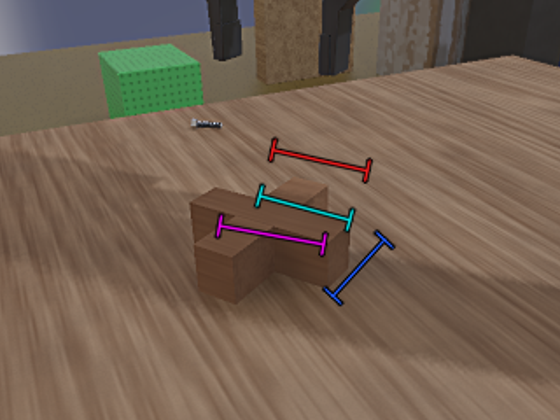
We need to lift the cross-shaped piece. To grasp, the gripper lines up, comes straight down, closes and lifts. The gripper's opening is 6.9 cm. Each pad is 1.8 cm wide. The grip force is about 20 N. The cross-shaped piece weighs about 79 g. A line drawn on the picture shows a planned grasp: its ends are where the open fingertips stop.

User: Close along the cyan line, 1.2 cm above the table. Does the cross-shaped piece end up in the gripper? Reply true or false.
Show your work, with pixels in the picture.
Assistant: Open fingertips: [259, 195] and [349, 220]
Way in: clear.
The fingers overlap it by 1.8 cm from their tips.
Width at the pads: 2.5 cm
Once gripped, the pads press on it head-on.
Weight: about 79 g
Center of mass: [267, 234], 4.7 cm horizontally from the middle of where it's gripped
The pads can hold that.
Answer: true
